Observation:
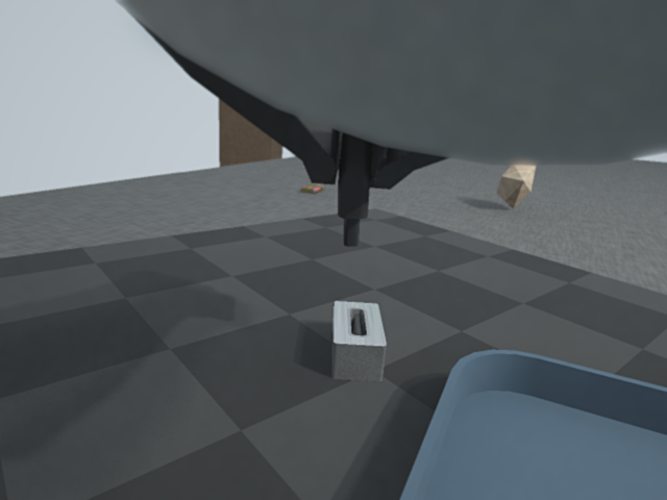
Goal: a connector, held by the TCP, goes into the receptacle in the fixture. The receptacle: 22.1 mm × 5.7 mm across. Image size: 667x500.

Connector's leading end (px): [350, 233]
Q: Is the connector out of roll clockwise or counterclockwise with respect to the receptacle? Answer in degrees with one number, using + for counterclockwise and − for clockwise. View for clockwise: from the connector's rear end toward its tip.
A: 1
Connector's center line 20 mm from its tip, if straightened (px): [354, 177]
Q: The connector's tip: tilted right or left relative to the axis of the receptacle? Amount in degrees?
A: 1° right
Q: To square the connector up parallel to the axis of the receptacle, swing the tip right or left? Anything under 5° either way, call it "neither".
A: neither
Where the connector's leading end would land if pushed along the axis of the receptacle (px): [343, 318]
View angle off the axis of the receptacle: 63°
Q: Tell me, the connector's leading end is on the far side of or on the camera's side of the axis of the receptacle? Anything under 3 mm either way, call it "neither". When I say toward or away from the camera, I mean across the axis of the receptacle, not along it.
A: neither
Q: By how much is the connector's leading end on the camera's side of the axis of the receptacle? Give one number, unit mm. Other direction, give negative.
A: -1.5
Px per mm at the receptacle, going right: 2.6
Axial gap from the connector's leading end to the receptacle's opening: 34.2 mm
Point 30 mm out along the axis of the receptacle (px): [364, 246]
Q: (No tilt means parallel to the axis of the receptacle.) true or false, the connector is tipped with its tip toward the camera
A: false
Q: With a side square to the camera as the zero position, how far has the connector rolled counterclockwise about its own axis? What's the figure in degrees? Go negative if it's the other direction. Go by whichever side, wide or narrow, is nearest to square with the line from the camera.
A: 3
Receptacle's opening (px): [358, 321]
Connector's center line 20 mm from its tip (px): [352, 180]
